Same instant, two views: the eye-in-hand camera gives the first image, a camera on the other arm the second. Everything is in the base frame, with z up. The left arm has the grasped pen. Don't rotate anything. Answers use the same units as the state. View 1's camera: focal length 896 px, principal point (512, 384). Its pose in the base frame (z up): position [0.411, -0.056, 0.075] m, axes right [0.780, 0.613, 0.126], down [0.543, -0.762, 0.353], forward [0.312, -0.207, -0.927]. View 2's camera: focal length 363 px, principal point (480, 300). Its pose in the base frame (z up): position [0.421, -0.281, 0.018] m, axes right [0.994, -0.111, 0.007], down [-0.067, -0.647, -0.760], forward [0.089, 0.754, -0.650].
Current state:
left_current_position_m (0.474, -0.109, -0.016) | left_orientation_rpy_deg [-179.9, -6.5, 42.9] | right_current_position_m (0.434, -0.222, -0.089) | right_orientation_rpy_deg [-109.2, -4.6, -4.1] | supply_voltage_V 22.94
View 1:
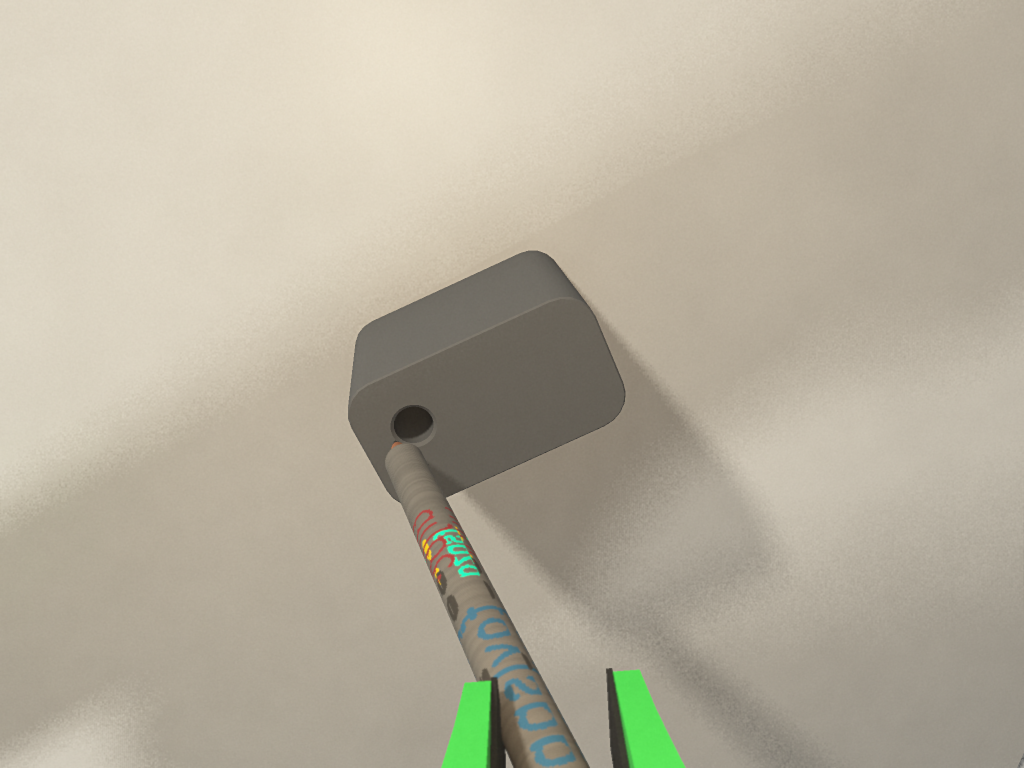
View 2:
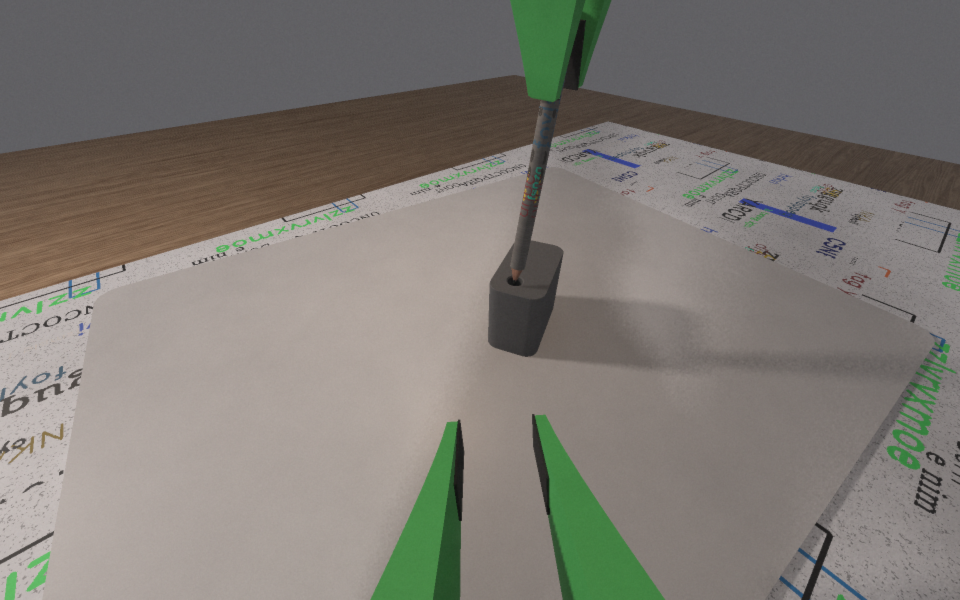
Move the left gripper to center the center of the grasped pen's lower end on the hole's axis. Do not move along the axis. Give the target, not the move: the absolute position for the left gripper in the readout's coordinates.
(0.476, -0.104, -0.016)

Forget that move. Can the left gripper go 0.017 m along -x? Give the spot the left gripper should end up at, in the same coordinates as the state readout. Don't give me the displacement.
(0.457, -0.109, -0.016)
